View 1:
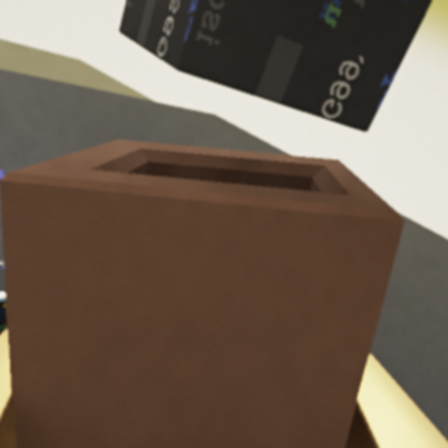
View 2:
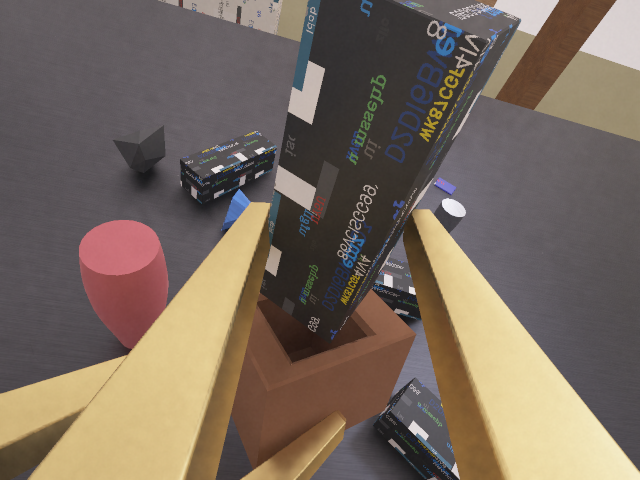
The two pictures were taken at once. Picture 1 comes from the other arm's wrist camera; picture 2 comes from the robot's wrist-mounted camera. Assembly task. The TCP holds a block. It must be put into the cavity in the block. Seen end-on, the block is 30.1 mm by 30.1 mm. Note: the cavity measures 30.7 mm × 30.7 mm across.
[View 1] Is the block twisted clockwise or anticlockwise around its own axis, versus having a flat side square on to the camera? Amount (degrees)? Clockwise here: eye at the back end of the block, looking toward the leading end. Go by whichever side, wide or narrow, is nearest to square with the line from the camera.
anticlockwise, 26°

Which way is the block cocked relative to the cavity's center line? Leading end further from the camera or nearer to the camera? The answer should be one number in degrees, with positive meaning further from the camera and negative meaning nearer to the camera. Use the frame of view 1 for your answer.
5

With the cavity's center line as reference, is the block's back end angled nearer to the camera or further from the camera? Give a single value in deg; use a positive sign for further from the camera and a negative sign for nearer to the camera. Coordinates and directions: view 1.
-5

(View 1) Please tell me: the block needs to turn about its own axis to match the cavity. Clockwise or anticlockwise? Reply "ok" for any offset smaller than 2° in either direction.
clockwise

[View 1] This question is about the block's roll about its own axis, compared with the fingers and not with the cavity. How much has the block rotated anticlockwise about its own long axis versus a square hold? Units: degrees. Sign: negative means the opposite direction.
-31
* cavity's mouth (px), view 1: [224, 167]
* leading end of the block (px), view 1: [234, 80]
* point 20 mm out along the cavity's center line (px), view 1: [241, 21]
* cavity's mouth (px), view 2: [311, 314]
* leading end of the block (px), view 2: [316, 288]
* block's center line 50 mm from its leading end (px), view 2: [360, 172]
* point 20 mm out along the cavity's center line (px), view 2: [320, 270]
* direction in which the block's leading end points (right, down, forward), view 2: [-0.23, 0.68, 0.70]
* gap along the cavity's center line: 12.4 mm
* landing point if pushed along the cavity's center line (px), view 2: [311, 314]
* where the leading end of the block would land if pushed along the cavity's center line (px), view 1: [224, 167]
